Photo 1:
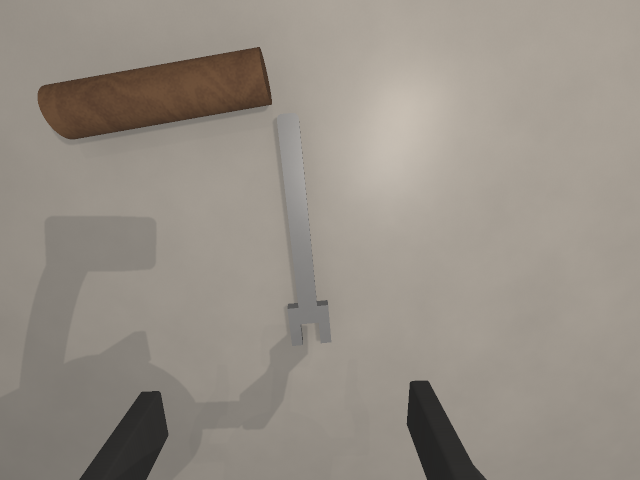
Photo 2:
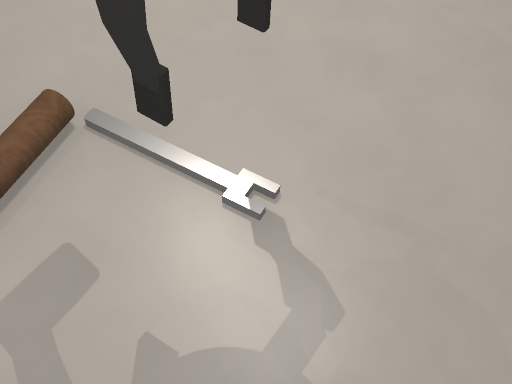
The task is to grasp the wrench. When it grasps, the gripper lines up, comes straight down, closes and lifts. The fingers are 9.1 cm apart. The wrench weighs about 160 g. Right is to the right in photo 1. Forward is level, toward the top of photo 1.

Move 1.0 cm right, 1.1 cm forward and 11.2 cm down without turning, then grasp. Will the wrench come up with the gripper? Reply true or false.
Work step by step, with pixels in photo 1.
Open fingertips: (247, 273) and (374, 270)
Their height above the table: 0.4 cm
Way in: clear.
The fingers overlap it by 0.4 cm from their tips.
Width at the pads: 1.5 cm
Once gripped, the pads press on it head-on.
Weight: about 160 g
Center of mass: (301, 249), 1.7 cm horizontally from the middle of where it's gripped
The pads can hold that.
Answer: true
